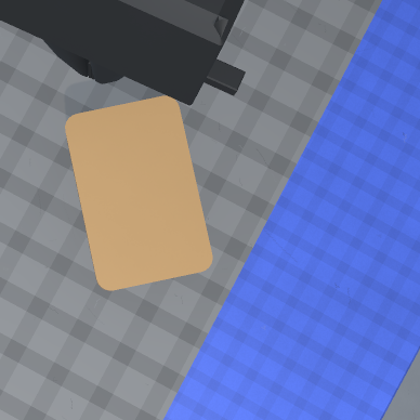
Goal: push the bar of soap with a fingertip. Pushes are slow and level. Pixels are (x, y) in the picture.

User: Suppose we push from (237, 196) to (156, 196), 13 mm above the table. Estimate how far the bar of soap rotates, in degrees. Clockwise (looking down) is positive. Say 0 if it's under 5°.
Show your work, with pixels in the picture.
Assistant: In the picture, it goes mostly left.
The center of mass is at (136, 196).
The push's line passes through the center of mass.
Pushing left, through the center of mass, slides it with almost no turn.
Answer: 0
